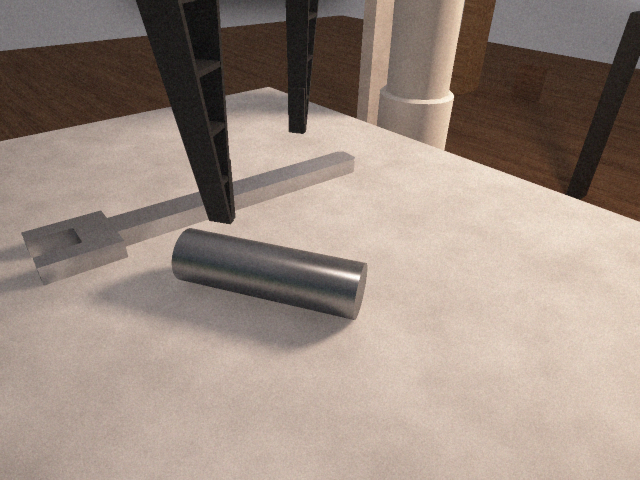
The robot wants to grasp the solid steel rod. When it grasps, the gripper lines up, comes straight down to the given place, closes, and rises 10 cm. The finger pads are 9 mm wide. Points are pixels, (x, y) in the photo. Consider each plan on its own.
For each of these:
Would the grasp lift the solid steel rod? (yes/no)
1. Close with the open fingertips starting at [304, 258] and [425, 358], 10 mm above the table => no
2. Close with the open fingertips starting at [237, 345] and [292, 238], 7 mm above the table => yes
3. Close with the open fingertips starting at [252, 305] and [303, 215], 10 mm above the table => yes
